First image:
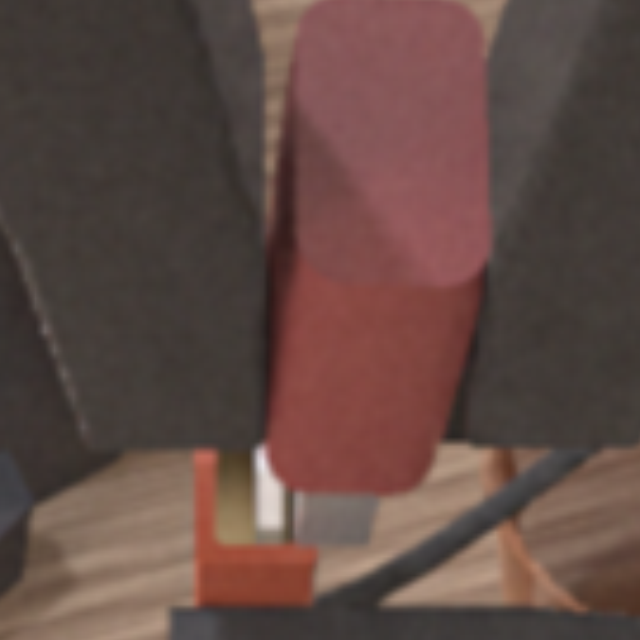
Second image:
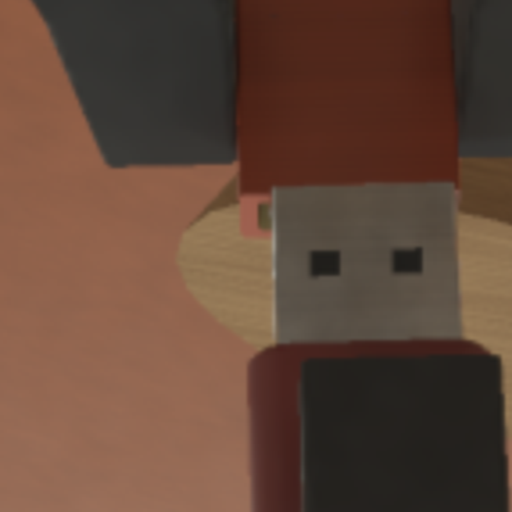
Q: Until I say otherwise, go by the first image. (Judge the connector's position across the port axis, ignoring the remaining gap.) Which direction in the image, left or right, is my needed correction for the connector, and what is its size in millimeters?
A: Left, 4.4 mm

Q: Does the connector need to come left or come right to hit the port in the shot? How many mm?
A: Left, 4.4 mm

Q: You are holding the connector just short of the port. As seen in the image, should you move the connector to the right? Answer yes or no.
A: No

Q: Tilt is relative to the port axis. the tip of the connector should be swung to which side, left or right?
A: right

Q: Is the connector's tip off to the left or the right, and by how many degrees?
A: The left, 2°

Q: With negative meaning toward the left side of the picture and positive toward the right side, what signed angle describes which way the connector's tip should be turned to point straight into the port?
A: +2°
